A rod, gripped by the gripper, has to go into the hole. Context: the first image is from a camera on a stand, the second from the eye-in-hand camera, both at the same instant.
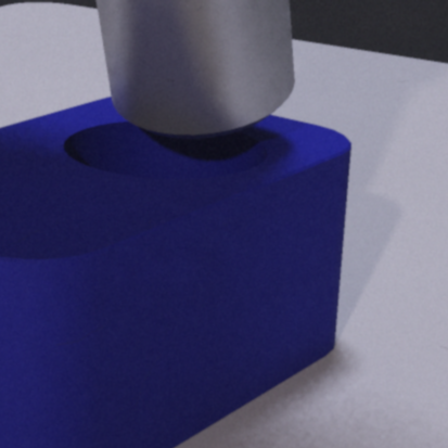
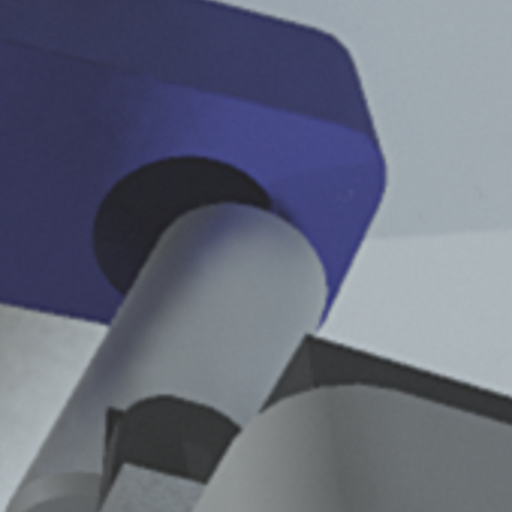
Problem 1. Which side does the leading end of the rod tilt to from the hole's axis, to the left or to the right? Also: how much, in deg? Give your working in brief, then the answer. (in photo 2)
Leading end at (240, 277)
30 mm back along its center line: (193, 382)
If it were straight, that would be at (252, 393)
The difference has a component of 57.8 px to the left
At about 6.53 px/mm, that's 57.8 / 6.53 = 8.9 mm
Its rear end leans asin(8.9 / 30) = 17° that way, so its leading end points to the right
Answer: 17° right

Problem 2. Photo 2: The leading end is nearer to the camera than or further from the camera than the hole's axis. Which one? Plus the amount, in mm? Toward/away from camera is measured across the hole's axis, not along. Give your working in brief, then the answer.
Photo 2: leading end at (240, 277), hole at (186, 240)
Photo 1: leading end at (204, 96), hole at (165, 147)
Let g be the gap along the axis, d the offset away from photo 2's camera, and s the offset to the right in photo 2
s ≈ 9.0 mm
In photo 2 it looks 6.7 mm out along the axis: 0.56 g + 0.83 d - 0.03 s = 6.7
In photo 1 it looks 8.8 mm out along the axis: 0.96 g - 0.08 d + 0.27 s = 8.8
Solving: g = 6.9 mm, d = 3.7 mm
Answer: 3.7 mm further

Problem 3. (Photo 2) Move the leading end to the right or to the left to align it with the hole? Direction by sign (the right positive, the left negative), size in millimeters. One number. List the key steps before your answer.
Leading end at (240, 277), hole at (186, 240)
Gap along the axis ≈ 7.0 mm
Pushed straight in, it lands at (238, 254)
Its miss has a component of 50.6 px to the right
Scale that way ≈ 5.65 px/mm
Offset = 50.6 / 5.65 = 9.0 mm
Answer: -9.0

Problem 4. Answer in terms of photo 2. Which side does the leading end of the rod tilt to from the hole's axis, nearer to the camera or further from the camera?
Further
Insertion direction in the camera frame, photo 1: [-0.04, 0.93, 0.35]
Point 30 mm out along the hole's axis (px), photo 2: (191, 349)
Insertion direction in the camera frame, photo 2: [-0.02, -0.70, 0.72]
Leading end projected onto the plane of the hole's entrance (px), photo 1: (202, 136)

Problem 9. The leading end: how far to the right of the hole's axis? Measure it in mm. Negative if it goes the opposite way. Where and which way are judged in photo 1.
6.0

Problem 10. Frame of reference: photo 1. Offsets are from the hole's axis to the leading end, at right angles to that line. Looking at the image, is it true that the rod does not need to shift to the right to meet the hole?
Yes

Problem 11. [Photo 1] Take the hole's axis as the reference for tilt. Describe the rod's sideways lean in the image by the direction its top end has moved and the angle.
Left, 8°

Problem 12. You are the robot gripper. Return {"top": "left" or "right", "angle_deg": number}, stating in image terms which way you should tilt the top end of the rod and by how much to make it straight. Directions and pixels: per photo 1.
{"top": "right", "angle_deg": 8}
